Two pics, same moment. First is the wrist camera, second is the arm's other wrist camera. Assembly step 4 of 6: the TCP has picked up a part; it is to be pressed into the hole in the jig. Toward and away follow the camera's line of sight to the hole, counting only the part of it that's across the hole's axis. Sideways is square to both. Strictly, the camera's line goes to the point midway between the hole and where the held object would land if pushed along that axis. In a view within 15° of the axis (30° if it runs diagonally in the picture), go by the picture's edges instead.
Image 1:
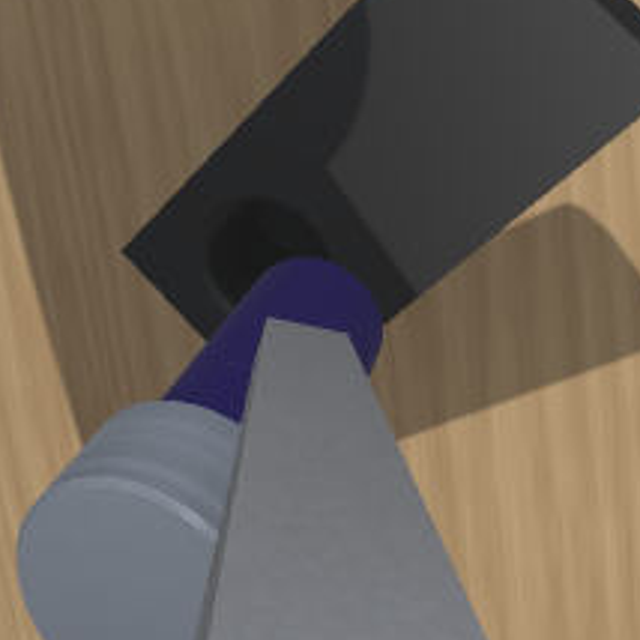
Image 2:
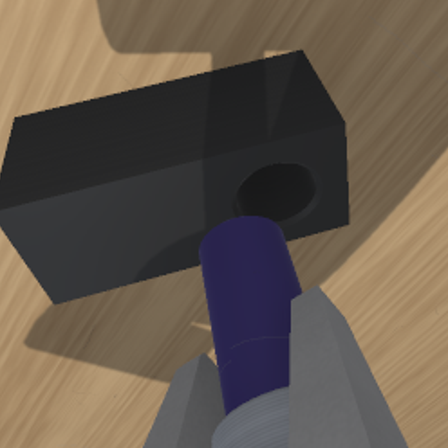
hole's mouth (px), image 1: [264, 265]
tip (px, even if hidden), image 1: [316, 318]
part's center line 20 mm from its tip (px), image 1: [261, 407]
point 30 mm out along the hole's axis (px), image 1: [178, 370]
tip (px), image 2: [240, 242]
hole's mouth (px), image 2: [278, 197]
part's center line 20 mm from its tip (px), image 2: [261, 326]
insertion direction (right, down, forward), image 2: [-0.22, -0.59, 0.78]
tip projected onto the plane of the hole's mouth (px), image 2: [226, 186]
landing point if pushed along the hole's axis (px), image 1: [352, 261]

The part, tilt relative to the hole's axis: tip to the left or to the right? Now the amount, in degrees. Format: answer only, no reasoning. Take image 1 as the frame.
0°

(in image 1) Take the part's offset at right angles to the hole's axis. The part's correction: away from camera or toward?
Away from the camera.

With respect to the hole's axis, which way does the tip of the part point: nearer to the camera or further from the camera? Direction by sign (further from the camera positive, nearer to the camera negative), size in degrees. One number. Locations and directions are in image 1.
0
